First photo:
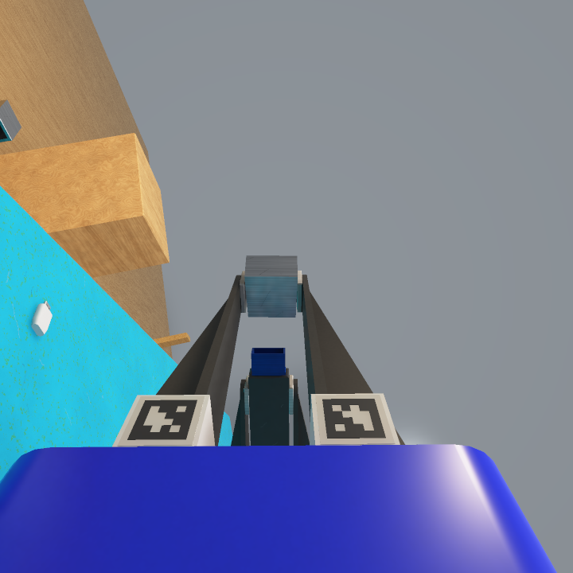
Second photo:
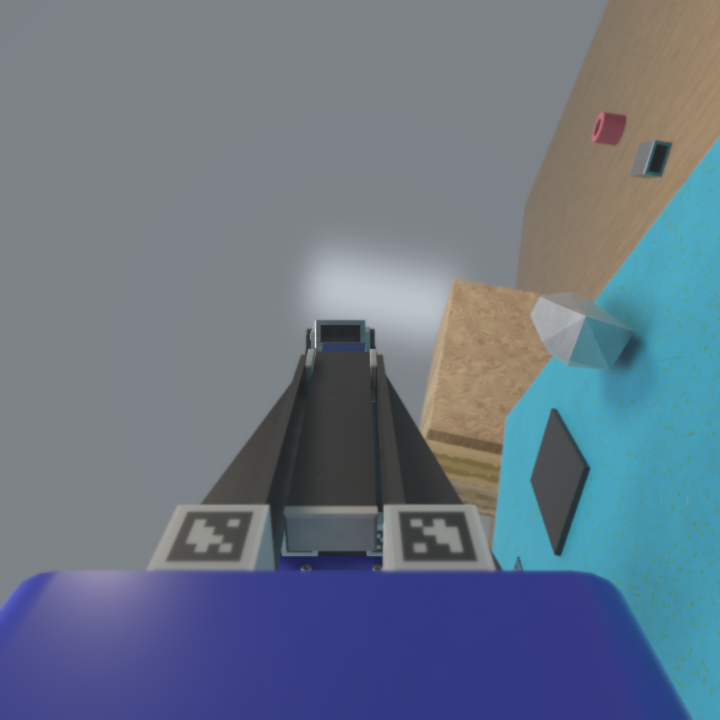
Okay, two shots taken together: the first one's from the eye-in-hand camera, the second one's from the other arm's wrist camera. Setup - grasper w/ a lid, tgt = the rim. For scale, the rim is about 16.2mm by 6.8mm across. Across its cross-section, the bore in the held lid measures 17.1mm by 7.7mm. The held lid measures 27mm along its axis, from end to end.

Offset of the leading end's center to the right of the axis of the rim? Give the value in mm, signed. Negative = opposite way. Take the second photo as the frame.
-2.1

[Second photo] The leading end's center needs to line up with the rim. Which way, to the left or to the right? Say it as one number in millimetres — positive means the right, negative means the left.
2.1

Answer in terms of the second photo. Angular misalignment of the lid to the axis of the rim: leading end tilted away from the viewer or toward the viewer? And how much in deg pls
32° toward

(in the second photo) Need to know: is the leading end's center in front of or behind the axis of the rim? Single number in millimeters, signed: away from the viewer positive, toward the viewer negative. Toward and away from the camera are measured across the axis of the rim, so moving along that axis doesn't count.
1.6

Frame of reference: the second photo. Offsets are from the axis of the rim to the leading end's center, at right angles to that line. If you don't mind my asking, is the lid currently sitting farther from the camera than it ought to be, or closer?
farther
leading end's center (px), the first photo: (272, 307)
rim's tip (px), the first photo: (268, 350)
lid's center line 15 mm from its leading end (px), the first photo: (271, 285)
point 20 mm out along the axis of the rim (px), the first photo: (267, 311)
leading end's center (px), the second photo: (340, 333)
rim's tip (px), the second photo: (344, 351)
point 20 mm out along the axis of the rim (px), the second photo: (345, 332)
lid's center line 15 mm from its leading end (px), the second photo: (341, 340)
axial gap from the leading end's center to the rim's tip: 22.4 mm
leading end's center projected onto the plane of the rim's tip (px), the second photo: (338, 354)
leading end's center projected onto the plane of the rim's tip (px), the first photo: (273, 351)

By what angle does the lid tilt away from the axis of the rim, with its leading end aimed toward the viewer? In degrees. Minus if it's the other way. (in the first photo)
-32

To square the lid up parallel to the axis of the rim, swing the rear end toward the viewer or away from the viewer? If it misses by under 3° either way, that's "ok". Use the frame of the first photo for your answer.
away

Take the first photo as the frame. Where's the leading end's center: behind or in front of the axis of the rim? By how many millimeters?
1.5 mm in front
